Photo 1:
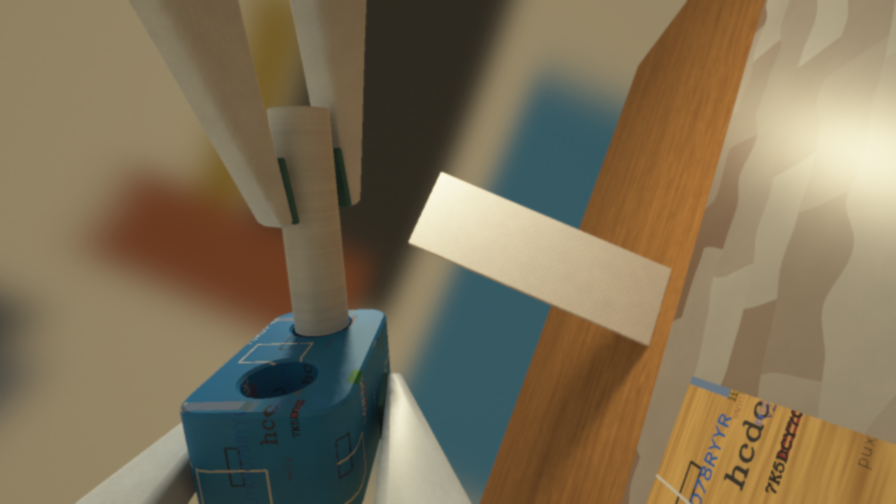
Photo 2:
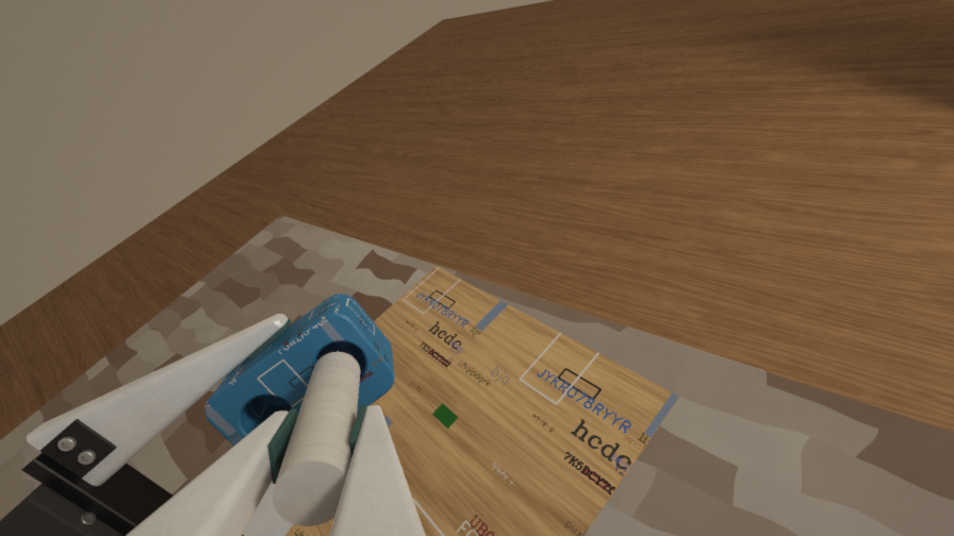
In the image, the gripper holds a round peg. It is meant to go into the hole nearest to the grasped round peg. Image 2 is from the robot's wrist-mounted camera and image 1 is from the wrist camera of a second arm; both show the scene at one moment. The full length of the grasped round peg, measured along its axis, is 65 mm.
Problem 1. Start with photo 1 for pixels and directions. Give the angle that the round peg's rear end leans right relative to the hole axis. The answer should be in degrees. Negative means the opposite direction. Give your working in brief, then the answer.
Tip at (322, 325)
50 mm back along its center line: (304, 164)
If it were straight, that would be at (304, 164)
The difference has a component of 0.2 px right
At about 3.62 px/mm, that's 0.2 / 3.62 = 0.1 mm
Its rear end leans asin(0.1 / 50) = 0° that way
So: 0
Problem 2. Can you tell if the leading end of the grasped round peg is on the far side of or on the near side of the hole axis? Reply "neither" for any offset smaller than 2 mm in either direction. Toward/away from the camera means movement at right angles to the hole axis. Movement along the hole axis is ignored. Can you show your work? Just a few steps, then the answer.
Photo 1: tip at (322, 325), hole at (321, 324)
Photo 2: tip at (337, 372), hole at (340, 365)
Let g be the gap along the axis, d the offset away from photo 1's camera, and s the offset to the right in photo 1
s ≈ 0.4 mm
In photo 1 it looks -0.3 mm out along the axis: 0.93 g + 0.36 d = -0.3
In photo 2 it looks 2.8 mm out along the axis: 0.4 g - 0.85 d + 0.35 s = 2.8
Solving: g = 0.8 mm, d = -2.8 mm
So: near side
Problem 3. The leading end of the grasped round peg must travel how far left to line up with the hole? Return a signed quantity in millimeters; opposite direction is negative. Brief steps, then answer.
Tip at (322, 325), hole at (321, 324)
Gap along the axis ≈ 0.8 mm
Pushed straight in, it lands at (322, 327)
Its miss has a component of 1.2 px right
Scale that way ≈ 3.27 px/mm
Offset = 1.2 / 3.27 = 0.4 mm
So: 0.4
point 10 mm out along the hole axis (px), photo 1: (318, 295)
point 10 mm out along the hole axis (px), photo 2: (338, 377)
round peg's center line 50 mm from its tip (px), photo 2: (320, 454)
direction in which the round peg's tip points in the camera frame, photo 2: [-0.22, -0.19, 0.96]
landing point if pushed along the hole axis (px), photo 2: (337, 372)
